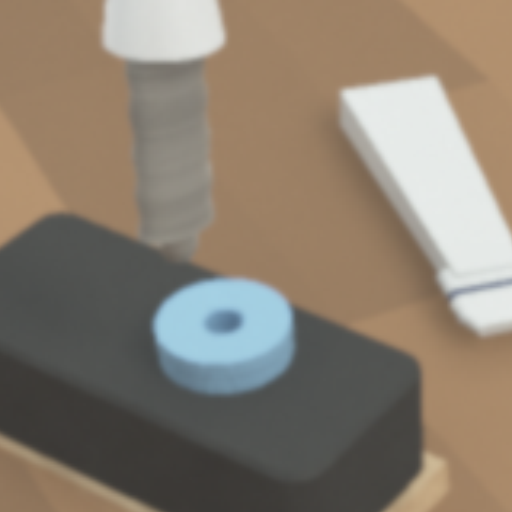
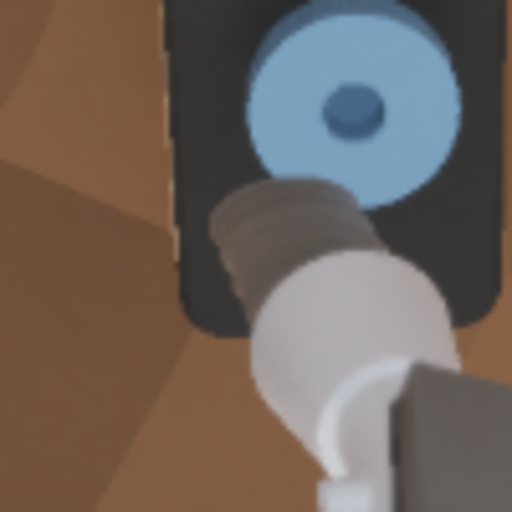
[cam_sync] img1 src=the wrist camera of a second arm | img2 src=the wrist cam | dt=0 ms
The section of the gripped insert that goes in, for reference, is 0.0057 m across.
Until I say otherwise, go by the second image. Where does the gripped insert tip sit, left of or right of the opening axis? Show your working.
Leading end at x=275, y=199, opening at x=354, y=113
Gap along the axis ≈ 17.5 mm
Pushed straight in, it lands at x=270, y=122
Its miss has a component of 84.5 px left
Scale that way ≈ 10.25 px/mm
Offset = 84.5 / 10.25 = 8.2 mm
So: left
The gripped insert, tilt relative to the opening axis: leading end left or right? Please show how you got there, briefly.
Leading end at x=275, y=199
30 mm back along its center line: x=345, y=334
If it were straight, that would be at x=285, y=362
The difference has a component of 62.4 px right
At about 12.7 px/mm, that's 62.4 / 12.7 = 4.9 mm
Its tail end leans asin(4.9 / 30) = 9° that way, so its leading end points left
So: left
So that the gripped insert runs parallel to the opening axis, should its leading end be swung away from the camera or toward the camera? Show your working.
Leading end at x=275, y=199
30 mm back along its center line: x=345, y=334
If it were straight, that would be at x=285, y=362
The difference has a component of 19.2 px toward the camera
At about 11.08 px/mm, that's 19.2 / 11.08 = 1.7 mm
Its tail end leans asin(1.7 / 30) = 3° that way, so its leading end points away from the camera
So: toward
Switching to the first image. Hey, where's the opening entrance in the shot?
x=223, y=320
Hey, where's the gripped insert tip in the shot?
x=178, y=255
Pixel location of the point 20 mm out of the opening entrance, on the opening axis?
x=210, y=212
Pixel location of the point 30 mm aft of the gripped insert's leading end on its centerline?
x=165, y=54
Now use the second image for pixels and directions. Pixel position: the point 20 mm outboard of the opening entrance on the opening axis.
x=367, y=202
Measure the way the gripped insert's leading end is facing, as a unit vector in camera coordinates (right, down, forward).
[-0.18, -0.38, 0.91]
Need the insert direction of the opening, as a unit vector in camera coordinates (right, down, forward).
[-0.03, -0.45, 0.89]
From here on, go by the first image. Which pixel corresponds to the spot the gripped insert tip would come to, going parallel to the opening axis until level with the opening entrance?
x=191, y=350
